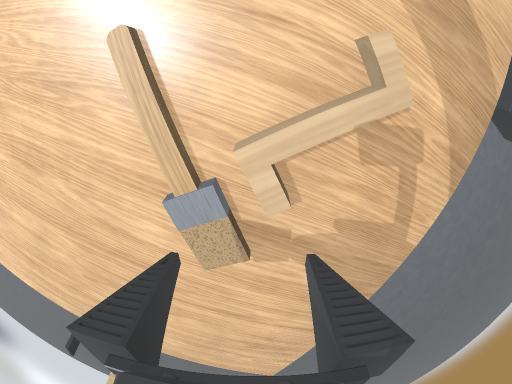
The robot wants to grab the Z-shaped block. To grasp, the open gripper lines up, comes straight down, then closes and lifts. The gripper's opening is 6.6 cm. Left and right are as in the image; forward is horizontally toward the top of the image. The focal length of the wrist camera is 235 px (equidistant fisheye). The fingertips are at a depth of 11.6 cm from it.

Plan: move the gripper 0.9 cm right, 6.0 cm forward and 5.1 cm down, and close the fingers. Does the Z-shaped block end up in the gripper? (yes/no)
no
